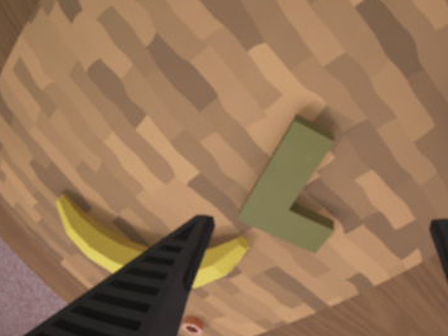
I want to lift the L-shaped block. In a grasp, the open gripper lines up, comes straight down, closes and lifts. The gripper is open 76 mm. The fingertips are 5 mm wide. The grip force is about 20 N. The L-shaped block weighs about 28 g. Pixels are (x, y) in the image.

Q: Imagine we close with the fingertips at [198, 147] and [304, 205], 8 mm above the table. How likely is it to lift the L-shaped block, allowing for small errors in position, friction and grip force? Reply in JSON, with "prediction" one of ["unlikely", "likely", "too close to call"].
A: {"prediction": "too close to call"}
